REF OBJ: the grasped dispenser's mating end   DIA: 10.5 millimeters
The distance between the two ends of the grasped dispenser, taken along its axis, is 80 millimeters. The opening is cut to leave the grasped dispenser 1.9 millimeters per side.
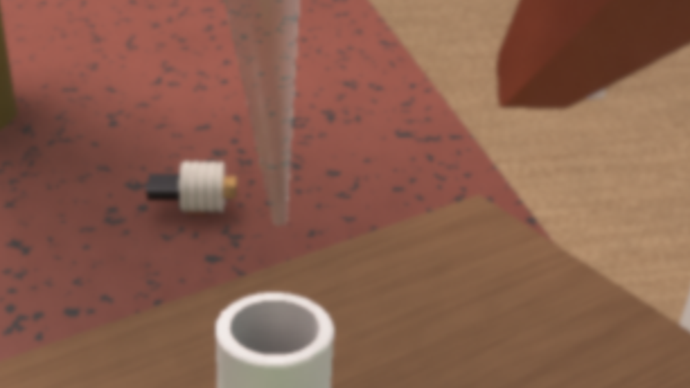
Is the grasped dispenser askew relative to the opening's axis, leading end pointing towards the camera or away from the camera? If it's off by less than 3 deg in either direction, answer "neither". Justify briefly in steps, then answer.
If it were straight, the grasped dispenser would be seen about 58° from end-on
It's seen about 57° from end-on
Its tail end leans 58 - 57 = 1° towards the camera, so its leading end points away from the camera
Answer: neither
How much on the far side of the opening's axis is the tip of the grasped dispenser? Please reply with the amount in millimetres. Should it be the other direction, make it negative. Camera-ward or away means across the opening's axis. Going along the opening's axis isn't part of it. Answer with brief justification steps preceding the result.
Leading end at (279, 221), opening at (274, 326)
Gap along the axis ≈ 17.4 mm
Pushed straight in, it lands at (278, 313)
Its miss has a component of 13.7 px away from the camera
Scale that way ≈ 3.83 px/mm
Offset = 13.7 / 3.83 = 3.6 mm
Answer: 3.6
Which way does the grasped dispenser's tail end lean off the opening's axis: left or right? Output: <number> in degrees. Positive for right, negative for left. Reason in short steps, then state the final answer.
Leading end at (279, 221)
30 mm back along its center line: (264, 31)
If it were straight, that would be at (282, 29)
The difference has a component of 17.9 px left
At about 7.56 px/mm, that's 17.9 / 7.56 = 2.4 mm
Its tail end leans asin(2.4 / 30) = 5° that way, so its leading end points right
Answer: -5
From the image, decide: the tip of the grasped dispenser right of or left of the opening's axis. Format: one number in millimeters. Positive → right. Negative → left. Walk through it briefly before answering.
Leading end at (279, 221), opening at (274, 326)
Gap along the axis ≈ 17.4 mm
Pushed straight in, it lands at (278, 313)
Its miss has a component of 3.9 px right
Scale that way ≈ 6.24 px/mm
Offset = 3.9 / 6.24 = 0.6 mm
Answer: 0.6
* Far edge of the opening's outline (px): (275, 299)
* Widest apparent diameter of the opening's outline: 90 px
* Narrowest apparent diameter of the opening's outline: 56 px
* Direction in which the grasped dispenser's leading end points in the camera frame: [0.10, 0.79, 0.61]
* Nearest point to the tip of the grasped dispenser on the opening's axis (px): (275, 234)
